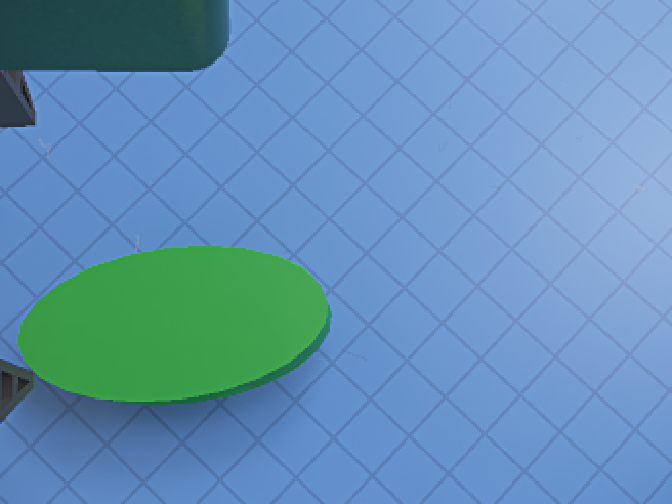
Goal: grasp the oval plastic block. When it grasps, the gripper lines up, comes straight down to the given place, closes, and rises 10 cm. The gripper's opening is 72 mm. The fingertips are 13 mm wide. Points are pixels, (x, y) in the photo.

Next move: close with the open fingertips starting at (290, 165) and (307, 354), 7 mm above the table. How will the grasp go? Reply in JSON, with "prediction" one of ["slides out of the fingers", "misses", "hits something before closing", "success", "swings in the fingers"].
{"prediction": "hits something before closing"}
